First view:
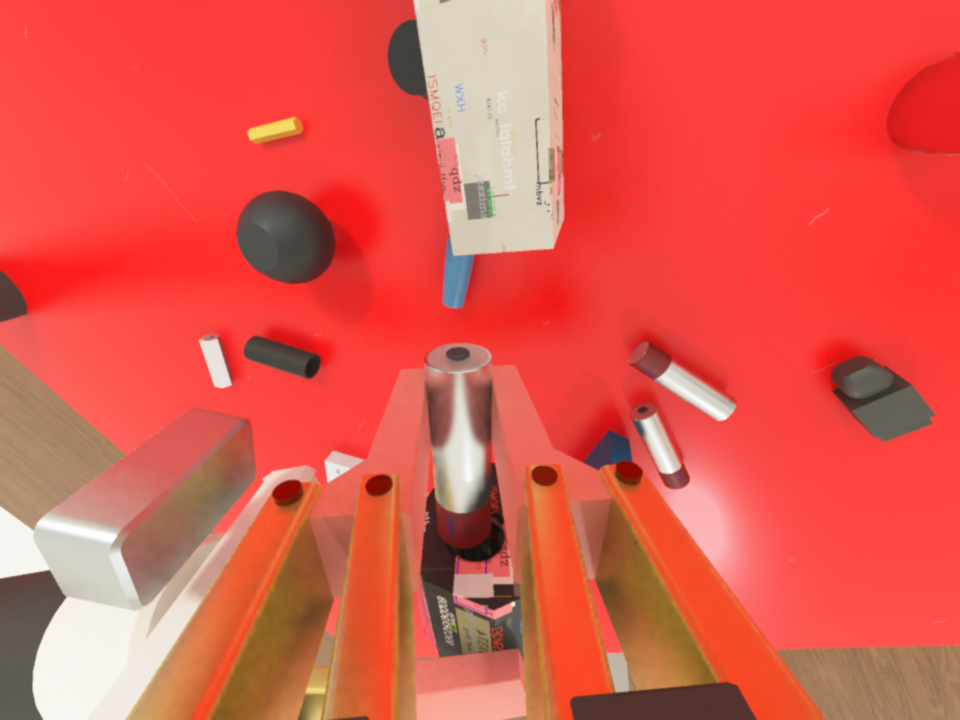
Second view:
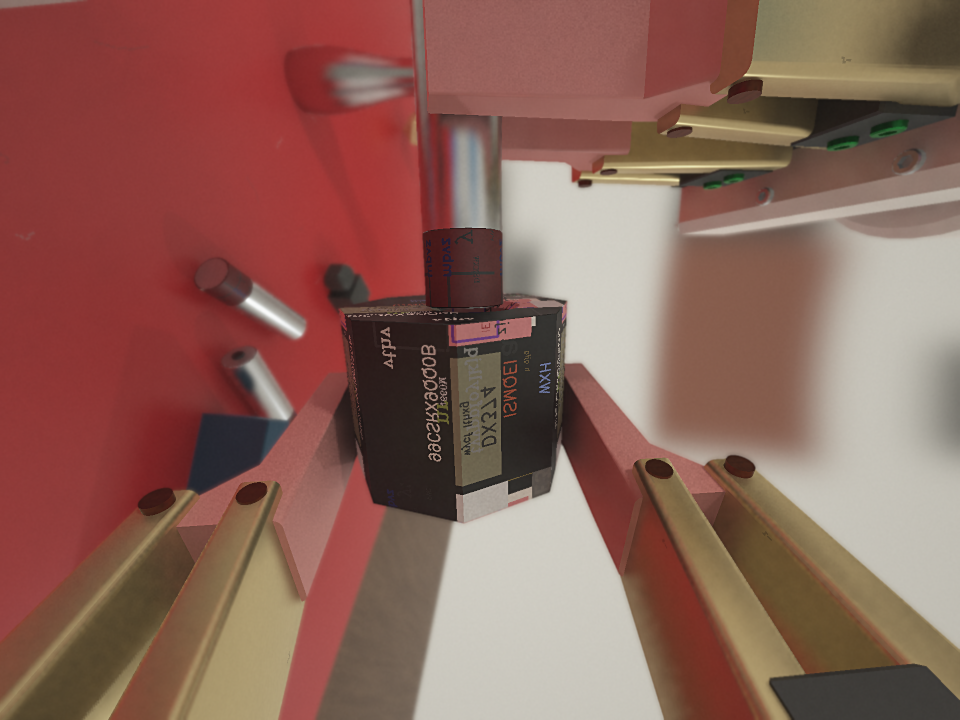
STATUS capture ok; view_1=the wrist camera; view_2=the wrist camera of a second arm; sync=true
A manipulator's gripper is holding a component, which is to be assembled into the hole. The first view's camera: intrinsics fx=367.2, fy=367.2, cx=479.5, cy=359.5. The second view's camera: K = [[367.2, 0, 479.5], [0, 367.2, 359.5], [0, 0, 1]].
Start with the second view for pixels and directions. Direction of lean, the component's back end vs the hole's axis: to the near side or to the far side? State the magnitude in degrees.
far side, 3°
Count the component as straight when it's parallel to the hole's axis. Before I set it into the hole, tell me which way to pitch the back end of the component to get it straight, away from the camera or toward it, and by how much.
Toward the camera by 3°
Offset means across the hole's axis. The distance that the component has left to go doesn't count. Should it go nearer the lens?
No
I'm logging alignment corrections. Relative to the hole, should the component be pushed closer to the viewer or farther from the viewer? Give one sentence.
It should be pushed farther from the viewer.
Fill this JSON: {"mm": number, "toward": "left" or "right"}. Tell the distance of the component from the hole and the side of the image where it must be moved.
{"mm": 3, "toward": "right"}
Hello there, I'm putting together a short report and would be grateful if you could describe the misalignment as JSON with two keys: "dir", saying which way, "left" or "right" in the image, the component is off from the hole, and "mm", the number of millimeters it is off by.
{"dir": "left", "mm": 3}
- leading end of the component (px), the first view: [464, 525]
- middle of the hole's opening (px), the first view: [476, 533]
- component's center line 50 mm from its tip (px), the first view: [459, 403]
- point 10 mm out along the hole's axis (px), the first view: [474, 511]
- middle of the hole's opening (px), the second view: [475, 305]
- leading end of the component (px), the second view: [464, 305]
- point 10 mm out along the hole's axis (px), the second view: [474, 264]
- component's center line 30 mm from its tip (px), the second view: [460, 167]
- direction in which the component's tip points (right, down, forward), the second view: [0.02, 0.98, 0.22]
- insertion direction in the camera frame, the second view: [0.02, 0.96, 0.28]
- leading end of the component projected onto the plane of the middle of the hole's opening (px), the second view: [464, 308]
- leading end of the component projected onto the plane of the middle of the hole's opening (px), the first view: [464, 526]
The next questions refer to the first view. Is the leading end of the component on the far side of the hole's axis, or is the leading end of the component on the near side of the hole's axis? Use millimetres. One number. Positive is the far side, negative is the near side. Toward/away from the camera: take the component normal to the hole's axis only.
3
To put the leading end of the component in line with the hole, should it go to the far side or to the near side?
near side
